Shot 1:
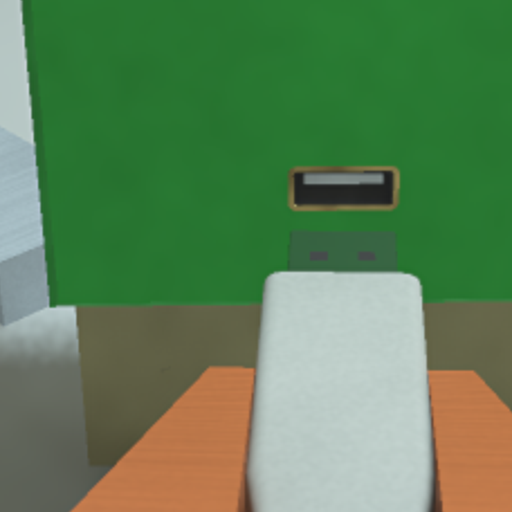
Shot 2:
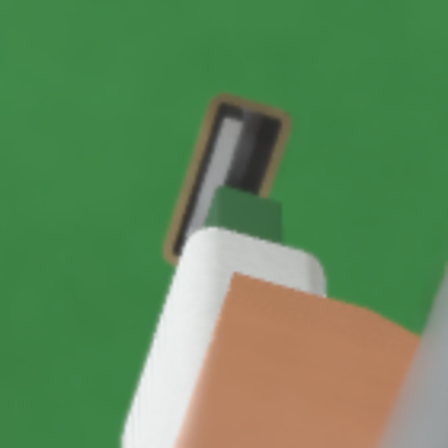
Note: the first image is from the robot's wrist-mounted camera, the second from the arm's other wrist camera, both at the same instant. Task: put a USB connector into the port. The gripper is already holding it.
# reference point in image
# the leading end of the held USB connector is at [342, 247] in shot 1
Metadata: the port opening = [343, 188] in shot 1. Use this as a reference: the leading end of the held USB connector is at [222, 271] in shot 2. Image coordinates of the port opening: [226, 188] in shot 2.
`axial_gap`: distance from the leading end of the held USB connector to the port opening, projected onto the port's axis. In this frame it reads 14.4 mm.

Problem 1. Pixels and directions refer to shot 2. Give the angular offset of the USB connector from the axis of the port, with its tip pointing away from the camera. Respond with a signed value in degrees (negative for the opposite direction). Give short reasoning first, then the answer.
Tip at [222, 271]
10 mm back along its center line: [222, 338]
If it were straight, that would be at [224, 332]
The difference has a component of 6.2 px away from the camera
At about 14.62 px/mm, that's 6.2 / 14.62 = 0.4 mm
Its tail end leans asin(0.4 / 10) = 2° that way, so its tip points toward the camera
Answer: -2
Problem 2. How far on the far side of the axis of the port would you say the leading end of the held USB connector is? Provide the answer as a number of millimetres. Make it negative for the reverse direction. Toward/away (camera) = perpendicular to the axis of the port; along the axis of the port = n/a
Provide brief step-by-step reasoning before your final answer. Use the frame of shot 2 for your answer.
Shot 2: tip at [222, 271], port at [226, 188]
Shot 1: tip at [342, 247], port at [343, 188]
Let g be the gap along the axis, d the offset away from shot 2's camera, and s the offset to the right in shot 2
s ≈ -0.4 mm
In shot 2 it looks 5.5 mm out along the axis: 0.35 g + 0.94 d = 5.5
In shot 1 it looks 6.7 mm out along the axis: 0.48 g + 0.21 d + 0.85 s = 6.7
Solving: g = 14.5 mm, d = 0.5 mm
Answer: 0.5
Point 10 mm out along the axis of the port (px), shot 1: [347, 229]
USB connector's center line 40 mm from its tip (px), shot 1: [340, 475]
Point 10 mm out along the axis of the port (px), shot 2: [227, 239]
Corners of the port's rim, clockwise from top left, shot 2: [219, 100], [283, 119], [232, 272], [170, 254]
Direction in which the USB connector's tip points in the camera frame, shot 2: [0.00, -0.46, 0.89]
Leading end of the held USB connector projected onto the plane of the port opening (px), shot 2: [221, 195]
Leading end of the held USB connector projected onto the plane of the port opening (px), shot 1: [338, 187]
